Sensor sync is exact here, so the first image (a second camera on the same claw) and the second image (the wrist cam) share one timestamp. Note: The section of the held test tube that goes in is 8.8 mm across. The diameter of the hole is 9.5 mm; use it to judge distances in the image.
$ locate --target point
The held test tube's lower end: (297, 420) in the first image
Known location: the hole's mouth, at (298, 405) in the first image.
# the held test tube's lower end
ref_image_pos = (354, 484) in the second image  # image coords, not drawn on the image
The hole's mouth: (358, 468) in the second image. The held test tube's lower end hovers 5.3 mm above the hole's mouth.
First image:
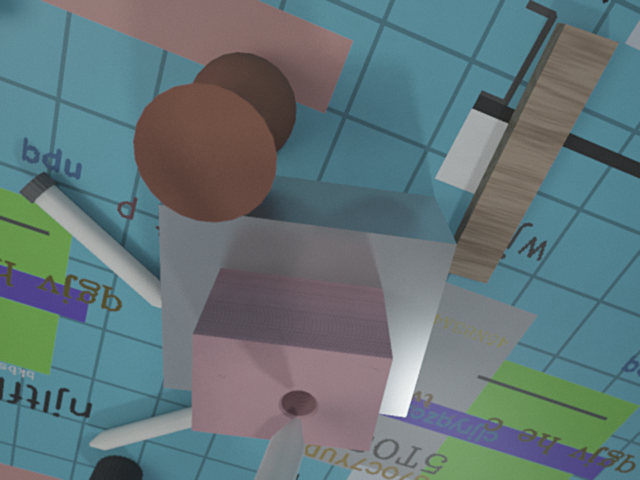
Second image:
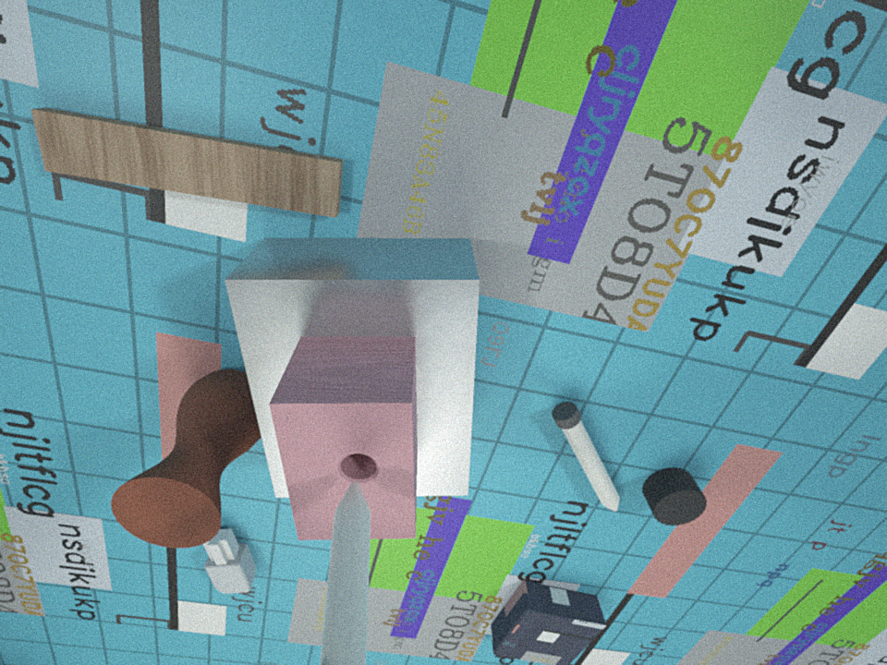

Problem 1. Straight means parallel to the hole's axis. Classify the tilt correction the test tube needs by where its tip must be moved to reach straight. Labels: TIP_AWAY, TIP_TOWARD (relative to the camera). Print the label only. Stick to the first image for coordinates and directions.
TIP_AWAY
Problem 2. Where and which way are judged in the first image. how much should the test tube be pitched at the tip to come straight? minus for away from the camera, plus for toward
-3°
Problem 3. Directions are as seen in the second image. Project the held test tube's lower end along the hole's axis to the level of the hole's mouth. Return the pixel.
(357, 468)
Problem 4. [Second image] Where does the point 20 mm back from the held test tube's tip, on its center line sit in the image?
(349, 565)
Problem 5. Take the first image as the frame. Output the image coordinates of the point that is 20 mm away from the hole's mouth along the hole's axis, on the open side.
(292, 471)
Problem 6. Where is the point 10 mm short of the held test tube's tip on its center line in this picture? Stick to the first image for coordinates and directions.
(284, 453)
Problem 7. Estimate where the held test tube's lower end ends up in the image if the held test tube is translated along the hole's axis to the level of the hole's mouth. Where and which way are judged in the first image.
(298, 404)
